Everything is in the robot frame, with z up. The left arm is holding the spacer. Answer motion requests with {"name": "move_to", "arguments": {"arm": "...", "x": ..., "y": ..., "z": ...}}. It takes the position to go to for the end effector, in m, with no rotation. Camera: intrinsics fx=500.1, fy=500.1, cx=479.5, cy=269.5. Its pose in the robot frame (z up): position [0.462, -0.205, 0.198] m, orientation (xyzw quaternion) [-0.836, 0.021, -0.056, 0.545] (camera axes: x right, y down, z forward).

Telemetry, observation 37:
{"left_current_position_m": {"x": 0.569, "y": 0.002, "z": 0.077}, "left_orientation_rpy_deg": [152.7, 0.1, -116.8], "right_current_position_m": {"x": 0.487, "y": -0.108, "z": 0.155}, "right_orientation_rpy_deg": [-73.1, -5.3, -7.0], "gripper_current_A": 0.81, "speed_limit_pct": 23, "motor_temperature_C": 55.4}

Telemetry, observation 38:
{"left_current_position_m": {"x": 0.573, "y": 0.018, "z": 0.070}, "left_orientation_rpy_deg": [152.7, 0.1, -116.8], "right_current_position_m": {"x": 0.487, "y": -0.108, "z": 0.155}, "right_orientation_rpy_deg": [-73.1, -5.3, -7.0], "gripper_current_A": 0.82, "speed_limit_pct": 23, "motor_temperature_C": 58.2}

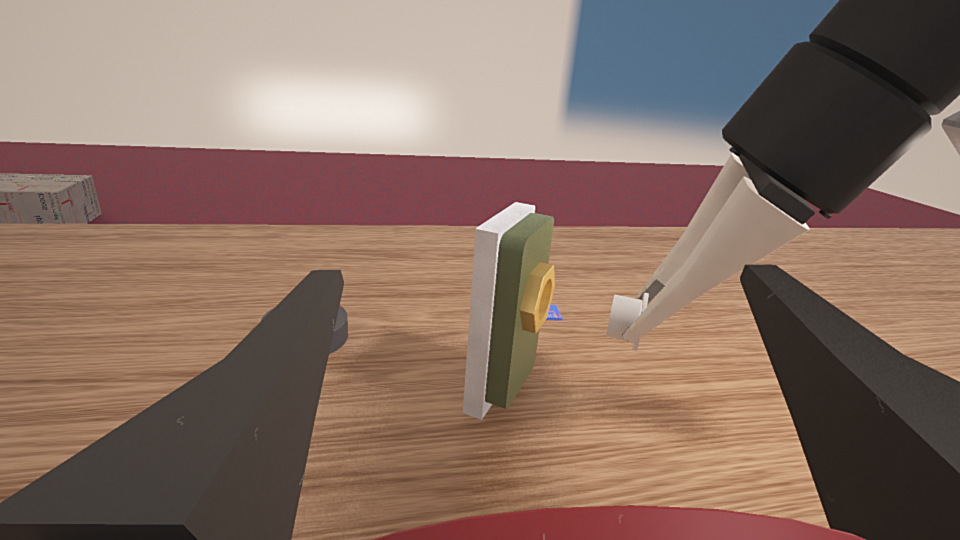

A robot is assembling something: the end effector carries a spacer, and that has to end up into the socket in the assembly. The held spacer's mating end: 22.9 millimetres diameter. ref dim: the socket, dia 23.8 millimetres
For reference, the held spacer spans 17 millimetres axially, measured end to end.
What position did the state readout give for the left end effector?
{"x": 0.573, "y": 0.018, "z": 0.070}
